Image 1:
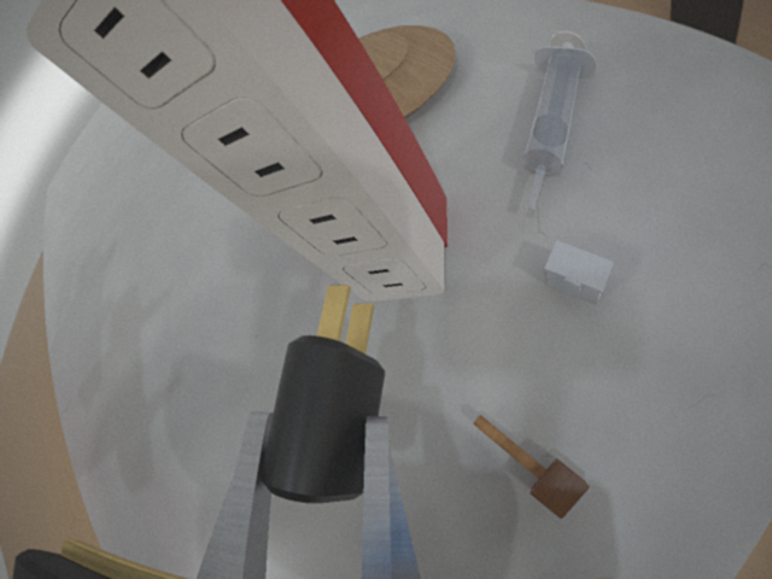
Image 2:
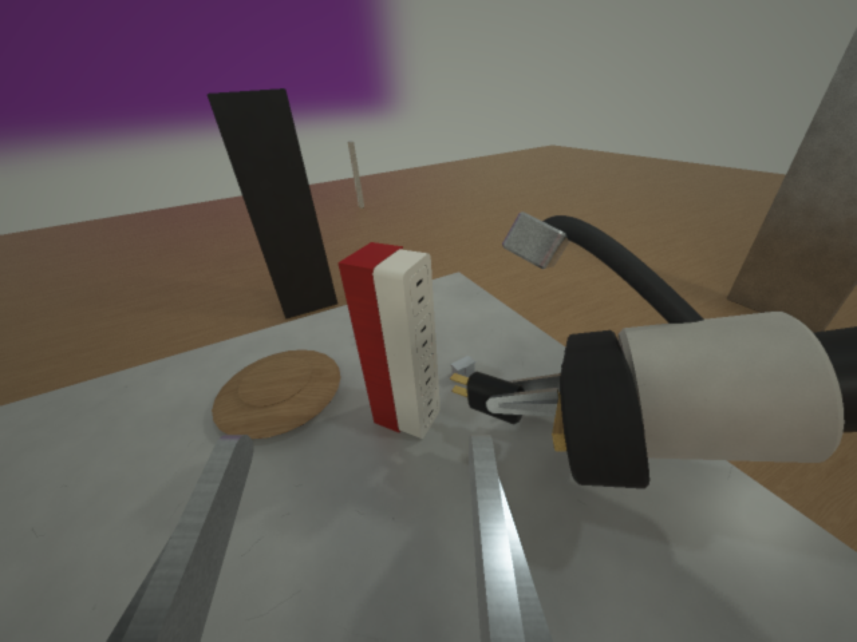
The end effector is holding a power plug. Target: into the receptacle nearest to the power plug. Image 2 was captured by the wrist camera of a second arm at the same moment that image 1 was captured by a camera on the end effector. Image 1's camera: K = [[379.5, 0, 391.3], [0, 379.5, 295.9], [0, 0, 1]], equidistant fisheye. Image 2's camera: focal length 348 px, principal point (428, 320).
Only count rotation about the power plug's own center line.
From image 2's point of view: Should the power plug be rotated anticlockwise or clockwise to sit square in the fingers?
Clockwise
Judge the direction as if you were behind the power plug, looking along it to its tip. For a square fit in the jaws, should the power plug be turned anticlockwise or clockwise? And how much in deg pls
Clockwise, 26 degrees
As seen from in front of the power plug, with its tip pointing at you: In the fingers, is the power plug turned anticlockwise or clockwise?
Clockwise
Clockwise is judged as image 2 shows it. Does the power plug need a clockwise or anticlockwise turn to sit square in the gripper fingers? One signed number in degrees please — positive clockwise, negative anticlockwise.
26
